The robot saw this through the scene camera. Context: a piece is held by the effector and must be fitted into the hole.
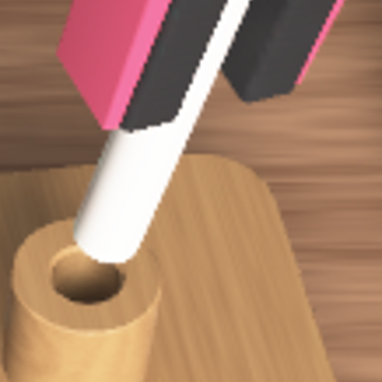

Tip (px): (106, 235)
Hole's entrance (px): (86, 274)
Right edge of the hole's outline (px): (121, 279)
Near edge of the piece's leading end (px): (102, 261)
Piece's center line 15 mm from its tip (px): (136, 165)
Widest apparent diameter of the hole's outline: 69 px
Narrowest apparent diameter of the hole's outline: 53 px
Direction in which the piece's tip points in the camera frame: [-0.24, 0.48, 0.85]
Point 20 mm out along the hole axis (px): (99, 179)
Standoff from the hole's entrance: 12.0 mm
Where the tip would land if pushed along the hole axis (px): (97, 290)
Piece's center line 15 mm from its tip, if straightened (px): (117, 160)

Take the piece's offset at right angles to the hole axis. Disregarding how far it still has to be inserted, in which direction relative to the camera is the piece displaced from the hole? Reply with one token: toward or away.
toward

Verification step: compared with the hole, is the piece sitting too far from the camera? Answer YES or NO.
NO

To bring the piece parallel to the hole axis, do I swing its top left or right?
Left

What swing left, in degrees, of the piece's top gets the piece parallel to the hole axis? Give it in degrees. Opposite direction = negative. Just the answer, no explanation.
10.3
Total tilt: 10.3°
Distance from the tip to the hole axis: 3.4 mm
